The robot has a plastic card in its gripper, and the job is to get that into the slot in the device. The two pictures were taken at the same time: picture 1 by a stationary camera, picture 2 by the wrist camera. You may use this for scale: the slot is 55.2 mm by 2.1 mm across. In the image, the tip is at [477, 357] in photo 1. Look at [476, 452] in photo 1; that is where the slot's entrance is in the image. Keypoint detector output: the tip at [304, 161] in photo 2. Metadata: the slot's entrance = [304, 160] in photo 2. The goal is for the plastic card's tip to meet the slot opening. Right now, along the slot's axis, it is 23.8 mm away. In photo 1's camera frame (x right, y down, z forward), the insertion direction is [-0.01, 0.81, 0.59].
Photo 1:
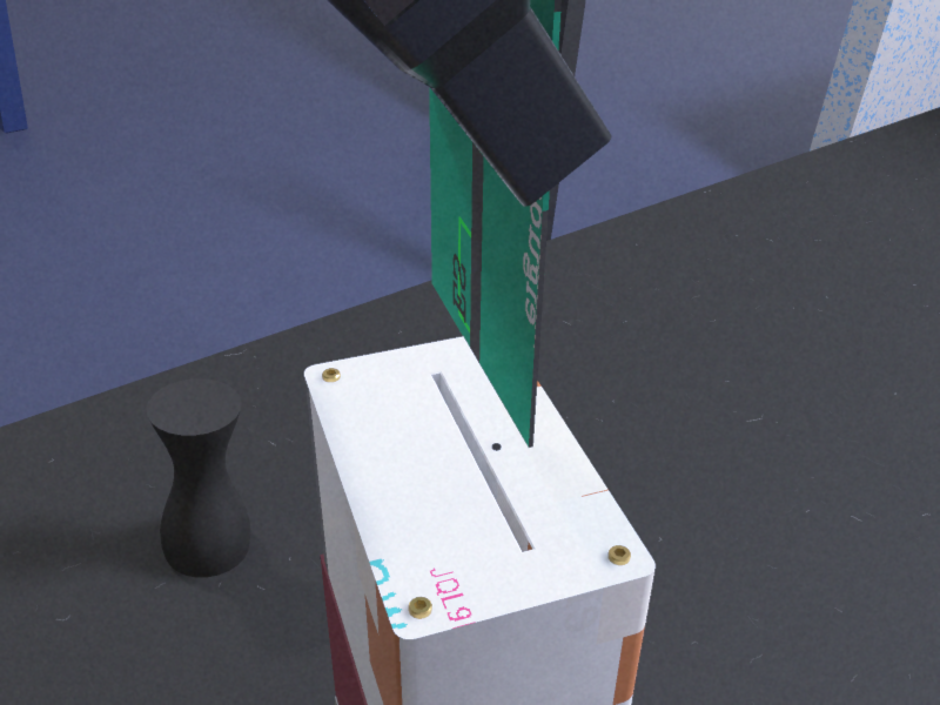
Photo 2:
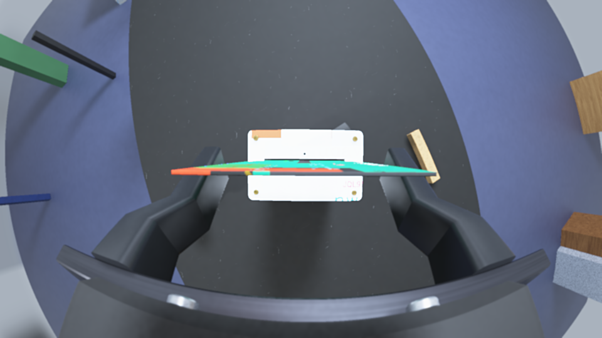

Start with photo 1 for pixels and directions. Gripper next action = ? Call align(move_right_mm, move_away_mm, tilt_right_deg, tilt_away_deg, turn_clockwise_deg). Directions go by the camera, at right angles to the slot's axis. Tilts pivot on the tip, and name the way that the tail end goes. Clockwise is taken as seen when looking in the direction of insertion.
align(0.3, 0.1, 0, 0, 0)
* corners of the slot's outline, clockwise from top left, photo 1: [431, 374], [440, 372], [532, 547], [521, 549]
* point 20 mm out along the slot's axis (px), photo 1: [478, 372]
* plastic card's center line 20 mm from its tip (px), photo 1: [478, 265]
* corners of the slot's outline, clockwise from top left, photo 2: [264, 158], [344, 158], [344, 162], [264, 161]
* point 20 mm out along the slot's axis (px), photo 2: [304, 160]
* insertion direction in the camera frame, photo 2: [0.02, -0.06, 1.00]
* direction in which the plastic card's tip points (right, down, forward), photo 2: [0.02, -0.06, 1.00]
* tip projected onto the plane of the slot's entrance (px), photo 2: [304, 160]
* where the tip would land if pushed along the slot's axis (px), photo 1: [475, 452]
